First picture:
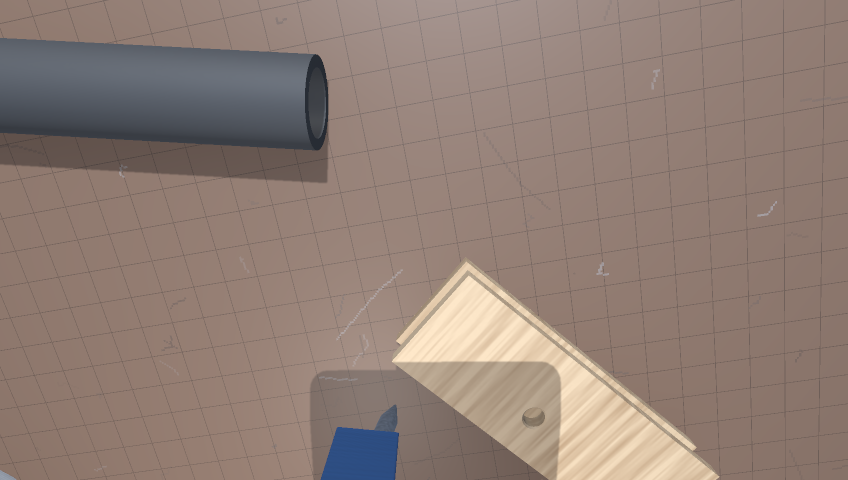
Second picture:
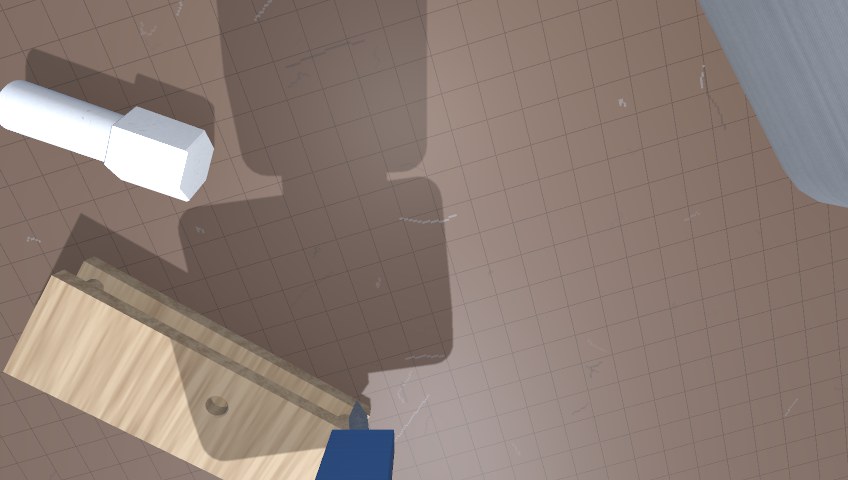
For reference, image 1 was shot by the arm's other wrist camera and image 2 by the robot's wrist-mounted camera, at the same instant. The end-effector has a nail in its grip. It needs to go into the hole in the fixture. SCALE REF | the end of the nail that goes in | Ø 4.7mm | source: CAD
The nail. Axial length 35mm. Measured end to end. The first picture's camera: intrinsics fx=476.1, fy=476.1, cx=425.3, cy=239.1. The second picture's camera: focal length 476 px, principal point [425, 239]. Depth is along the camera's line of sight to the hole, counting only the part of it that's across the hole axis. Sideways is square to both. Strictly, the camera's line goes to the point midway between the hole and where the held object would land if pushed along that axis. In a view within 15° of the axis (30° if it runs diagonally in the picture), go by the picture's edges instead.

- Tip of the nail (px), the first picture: [395, 405]
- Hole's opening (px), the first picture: [534, 418]
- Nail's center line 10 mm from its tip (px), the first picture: [385, 427]
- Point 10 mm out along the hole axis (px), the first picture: [542, 442]
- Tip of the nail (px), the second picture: [356, 402]
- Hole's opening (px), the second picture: [215, 407]
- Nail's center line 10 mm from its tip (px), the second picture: [358, 425]
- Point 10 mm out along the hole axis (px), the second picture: [199, 430]
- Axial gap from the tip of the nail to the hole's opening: 0 mm
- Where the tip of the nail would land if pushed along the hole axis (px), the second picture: [356, 401]
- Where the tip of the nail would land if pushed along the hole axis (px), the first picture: [395, 405]
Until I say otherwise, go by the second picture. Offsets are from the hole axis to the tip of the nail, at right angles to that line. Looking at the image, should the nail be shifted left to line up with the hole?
Yes
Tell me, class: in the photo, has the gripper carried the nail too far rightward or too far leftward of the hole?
It has carried it too far rightward.
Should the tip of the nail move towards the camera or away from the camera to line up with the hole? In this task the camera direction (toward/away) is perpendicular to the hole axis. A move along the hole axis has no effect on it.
Away
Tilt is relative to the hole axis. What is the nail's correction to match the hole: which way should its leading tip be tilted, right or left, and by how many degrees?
Right, 8 degrees
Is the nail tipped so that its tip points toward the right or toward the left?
Its tip points toward the left.
